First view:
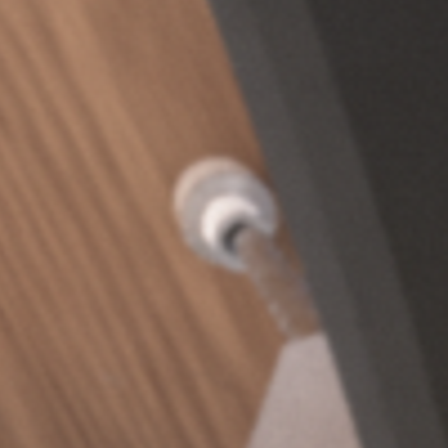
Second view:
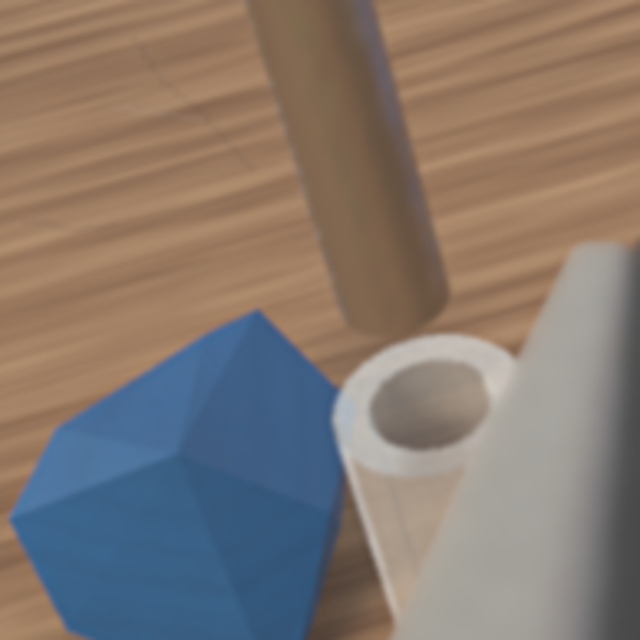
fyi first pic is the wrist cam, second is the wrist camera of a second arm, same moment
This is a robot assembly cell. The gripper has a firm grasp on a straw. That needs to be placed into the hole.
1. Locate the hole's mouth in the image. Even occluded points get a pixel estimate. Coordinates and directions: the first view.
(242,241)

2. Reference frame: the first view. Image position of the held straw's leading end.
(252,243)

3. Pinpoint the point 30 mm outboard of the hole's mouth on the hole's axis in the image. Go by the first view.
(255,263)

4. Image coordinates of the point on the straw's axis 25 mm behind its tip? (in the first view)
(264,261)

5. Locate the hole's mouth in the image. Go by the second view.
(430,404)

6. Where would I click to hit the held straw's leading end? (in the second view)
(395,297)

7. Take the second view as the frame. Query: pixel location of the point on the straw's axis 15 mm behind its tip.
(352,149)

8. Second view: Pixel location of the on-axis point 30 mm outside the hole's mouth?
(350,113)

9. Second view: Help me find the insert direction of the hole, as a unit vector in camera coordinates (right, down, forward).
[0.08, 0.67, 0.74]

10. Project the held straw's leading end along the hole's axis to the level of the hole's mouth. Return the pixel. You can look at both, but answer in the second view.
(421,390)

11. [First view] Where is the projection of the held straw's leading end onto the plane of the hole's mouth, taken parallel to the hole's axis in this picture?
(247,236)

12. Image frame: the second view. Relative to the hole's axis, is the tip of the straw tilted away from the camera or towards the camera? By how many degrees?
0°

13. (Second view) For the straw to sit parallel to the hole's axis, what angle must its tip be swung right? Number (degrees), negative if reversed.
0

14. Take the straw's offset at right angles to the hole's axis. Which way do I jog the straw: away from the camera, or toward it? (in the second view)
toward

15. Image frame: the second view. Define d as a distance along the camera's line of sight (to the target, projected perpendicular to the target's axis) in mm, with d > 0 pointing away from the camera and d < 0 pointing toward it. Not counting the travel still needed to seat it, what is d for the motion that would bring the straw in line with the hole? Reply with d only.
-1.8
